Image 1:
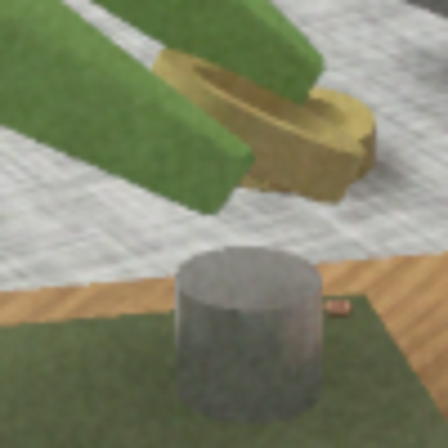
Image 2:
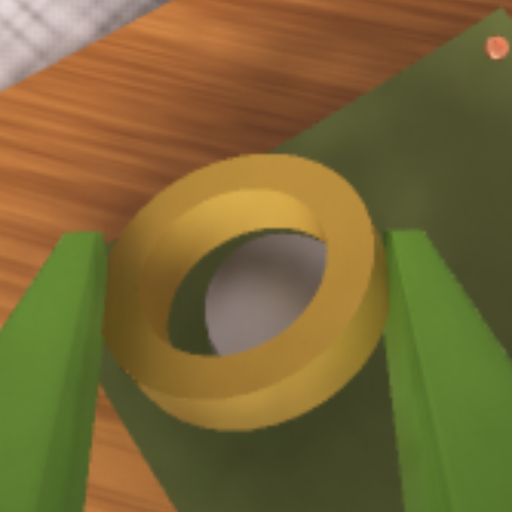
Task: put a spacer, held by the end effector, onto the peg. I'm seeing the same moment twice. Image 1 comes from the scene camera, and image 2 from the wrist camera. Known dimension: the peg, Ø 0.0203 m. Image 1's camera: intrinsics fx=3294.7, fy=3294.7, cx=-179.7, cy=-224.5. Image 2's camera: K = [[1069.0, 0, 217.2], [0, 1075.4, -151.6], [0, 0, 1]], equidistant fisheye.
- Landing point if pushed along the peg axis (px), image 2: [254, 330]
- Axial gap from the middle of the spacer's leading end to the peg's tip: 17 mm

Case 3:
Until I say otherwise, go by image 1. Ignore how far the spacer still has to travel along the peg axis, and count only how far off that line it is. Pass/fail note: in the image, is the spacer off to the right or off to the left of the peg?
Off to the left

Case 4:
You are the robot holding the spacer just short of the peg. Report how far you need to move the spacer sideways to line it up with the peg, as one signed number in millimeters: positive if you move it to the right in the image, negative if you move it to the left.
+2 mm
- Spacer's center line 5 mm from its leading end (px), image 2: [240, 282]

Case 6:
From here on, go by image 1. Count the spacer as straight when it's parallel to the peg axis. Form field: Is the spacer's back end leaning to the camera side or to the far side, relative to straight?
The back end leans 15° to the far side.

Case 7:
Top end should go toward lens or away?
toward
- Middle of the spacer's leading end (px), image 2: [255, 305]
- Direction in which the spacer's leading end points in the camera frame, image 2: [0.36, 0.78, 0.51]
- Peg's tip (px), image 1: [248, 277]
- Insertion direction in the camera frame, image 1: [0.03, 0.96, 0.29]
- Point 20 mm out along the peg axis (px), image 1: [249, 144]
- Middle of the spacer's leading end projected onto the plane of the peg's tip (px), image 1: [237, 263]
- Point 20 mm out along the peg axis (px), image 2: [291, 274]
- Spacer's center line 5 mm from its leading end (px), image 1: [253, 119]

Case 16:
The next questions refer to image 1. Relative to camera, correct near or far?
Near
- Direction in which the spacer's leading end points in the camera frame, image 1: [-0.42, 0.90, 0.10]
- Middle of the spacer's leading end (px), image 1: [237, 151]
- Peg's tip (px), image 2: [284, 308]

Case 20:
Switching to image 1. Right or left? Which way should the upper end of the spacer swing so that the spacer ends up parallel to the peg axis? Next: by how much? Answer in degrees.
Left, 25°

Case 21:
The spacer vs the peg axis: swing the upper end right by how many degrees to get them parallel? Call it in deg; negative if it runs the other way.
-25
